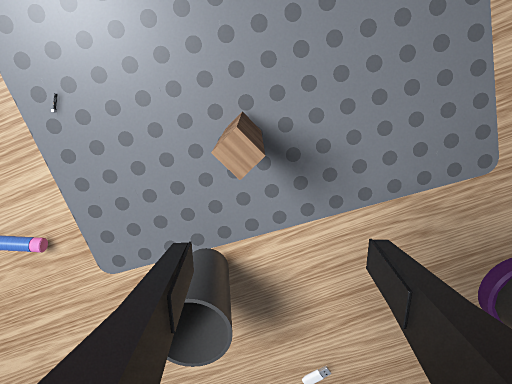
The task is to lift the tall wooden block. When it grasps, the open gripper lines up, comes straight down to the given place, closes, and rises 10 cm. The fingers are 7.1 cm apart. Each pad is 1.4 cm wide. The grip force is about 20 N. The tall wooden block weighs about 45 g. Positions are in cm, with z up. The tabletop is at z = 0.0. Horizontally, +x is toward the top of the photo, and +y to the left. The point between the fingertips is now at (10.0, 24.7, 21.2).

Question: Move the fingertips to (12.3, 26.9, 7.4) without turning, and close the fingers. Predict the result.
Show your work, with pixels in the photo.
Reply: Open fingertips: (194, 142) and (284, 140)
Their height above the table: 7.4 cm
Way in: clear.
The fingers overlap it by 4.7 cm from their tips.
Width at the pads: 3.5 cm
Once gripped, the pads press on it head-on.
Weight: about 45 g
Center of mass: (241, 139), 0.1 cm horizontally from the middle of where it's gripped
The pads can hold that.
Answer: It's held firmly, and lifts cleanly.

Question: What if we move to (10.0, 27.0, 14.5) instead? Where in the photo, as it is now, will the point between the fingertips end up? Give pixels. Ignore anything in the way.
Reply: (233, 199)
